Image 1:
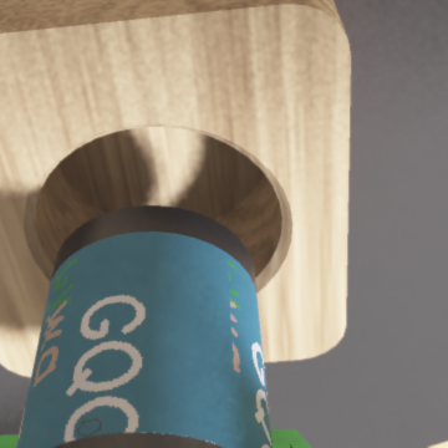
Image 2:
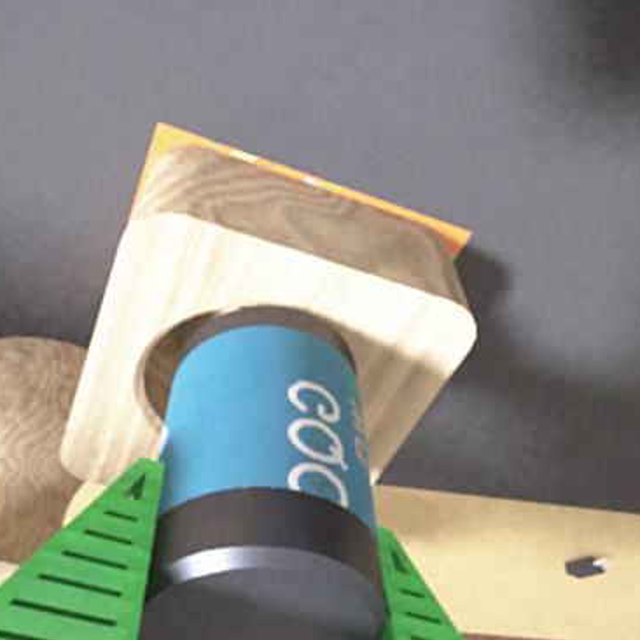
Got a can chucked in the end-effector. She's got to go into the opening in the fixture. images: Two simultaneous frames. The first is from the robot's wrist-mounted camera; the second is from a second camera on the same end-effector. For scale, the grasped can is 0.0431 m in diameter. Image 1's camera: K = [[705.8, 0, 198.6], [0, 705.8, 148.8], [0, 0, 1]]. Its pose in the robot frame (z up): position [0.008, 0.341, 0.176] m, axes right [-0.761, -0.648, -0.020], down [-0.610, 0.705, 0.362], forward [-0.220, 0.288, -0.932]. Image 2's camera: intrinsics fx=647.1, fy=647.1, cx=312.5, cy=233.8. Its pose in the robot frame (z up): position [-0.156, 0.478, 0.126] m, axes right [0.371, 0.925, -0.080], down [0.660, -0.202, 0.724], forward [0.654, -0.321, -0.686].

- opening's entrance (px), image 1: x=158, y=234
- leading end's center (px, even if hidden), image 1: x=155, y=272
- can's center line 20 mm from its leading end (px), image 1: x=151, y=349
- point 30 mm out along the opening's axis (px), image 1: x=152, y=352
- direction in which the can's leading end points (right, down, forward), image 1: [-0.01, -0.62, 0.79]
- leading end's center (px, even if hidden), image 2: x=267, y=370
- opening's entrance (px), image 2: x=245, y=393
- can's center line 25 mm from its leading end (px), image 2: x=264, y=453
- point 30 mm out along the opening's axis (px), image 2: x=235, y=498
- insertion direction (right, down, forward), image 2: [-0.02, -0.54, 0.84]
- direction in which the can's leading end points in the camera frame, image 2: [-0.03, -0.51, 0.86]
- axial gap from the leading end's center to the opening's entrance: 0.8 mm
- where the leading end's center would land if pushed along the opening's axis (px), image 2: x=267, y=368
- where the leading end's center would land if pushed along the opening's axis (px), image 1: x=155, y=269

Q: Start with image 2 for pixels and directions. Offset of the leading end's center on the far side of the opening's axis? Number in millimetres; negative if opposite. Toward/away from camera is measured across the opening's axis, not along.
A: -9.0

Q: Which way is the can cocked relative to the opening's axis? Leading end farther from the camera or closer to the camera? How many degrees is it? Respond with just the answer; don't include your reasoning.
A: 2° farther

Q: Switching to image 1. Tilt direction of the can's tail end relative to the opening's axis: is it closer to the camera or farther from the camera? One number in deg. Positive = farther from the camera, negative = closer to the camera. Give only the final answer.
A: 2

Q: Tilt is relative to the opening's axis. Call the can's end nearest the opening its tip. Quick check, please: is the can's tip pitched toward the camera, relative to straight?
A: Yes
